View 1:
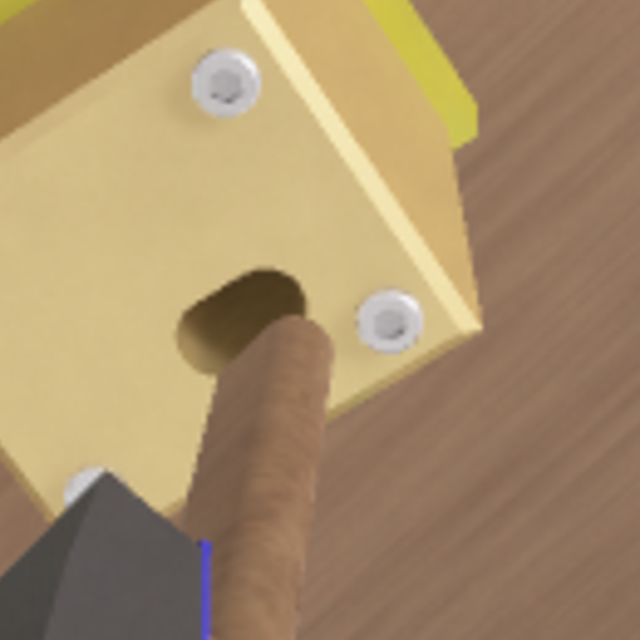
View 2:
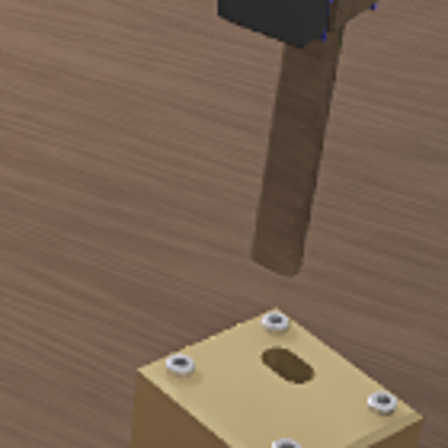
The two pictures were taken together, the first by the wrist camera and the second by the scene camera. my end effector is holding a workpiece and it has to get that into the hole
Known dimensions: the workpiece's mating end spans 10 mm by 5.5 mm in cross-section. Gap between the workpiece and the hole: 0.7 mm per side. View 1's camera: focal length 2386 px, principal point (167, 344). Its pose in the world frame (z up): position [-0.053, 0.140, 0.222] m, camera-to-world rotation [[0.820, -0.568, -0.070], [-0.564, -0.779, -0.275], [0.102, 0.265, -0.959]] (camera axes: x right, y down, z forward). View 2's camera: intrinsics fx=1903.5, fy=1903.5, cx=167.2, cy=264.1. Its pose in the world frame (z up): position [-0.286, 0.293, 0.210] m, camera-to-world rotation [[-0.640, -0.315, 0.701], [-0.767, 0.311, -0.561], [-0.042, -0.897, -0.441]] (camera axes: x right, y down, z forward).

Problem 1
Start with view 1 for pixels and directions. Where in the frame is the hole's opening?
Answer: (241, 323)
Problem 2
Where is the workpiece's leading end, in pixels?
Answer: (273, 372)
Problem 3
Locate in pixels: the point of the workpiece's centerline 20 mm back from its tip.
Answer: (249, 494)
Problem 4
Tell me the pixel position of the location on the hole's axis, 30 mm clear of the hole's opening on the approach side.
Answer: (228, 480)
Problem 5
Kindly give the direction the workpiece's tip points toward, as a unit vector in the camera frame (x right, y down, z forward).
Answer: [0.12, -0.38, 0.92]
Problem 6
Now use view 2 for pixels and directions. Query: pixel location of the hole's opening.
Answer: (287, 365)
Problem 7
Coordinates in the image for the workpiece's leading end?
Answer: (275, 261)
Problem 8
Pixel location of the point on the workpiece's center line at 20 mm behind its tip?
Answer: (290, 170)
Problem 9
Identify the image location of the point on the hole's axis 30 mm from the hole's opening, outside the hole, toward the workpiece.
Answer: (308, 229)
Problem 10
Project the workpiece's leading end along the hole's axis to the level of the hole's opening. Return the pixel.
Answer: (261, 355)
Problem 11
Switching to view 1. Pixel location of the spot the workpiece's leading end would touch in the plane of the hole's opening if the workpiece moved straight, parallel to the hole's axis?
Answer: (278, 271)
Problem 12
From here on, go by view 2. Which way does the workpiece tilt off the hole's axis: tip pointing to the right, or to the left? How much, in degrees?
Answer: 1° left
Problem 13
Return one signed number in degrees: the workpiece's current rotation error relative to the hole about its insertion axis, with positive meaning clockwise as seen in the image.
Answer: -14
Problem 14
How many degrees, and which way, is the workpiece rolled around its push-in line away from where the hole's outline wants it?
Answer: 14° counterclockwise.
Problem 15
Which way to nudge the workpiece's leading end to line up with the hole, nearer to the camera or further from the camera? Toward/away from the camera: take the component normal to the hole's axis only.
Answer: nearer
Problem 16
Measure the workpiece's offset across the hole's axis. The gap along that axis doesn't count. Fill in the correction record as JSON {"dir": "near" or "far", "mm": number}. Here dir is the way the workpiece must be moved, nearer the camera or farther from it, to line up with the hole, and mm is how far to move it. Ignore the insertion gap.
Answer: {"dir": "near", "mm": 1.8}
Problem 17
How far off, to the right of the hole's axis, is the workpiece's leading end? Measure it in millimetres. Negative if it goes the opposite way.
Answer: -5.0
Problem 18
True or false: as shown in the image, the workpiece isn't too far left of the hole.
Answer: False
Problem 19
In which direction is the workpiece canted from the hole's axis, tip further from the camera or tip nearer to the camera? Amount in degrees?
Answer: 3° further
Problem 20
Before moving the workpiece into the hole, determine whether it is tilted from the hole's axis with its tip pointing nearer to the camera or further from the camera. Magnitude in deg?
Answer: 3° further
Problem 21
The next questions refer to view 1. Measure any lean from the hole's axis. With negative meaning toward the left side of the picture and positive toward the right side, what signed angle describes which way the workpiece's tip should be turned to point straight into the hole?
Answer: -3°
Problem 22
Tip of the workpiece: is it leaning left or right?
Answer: Right.
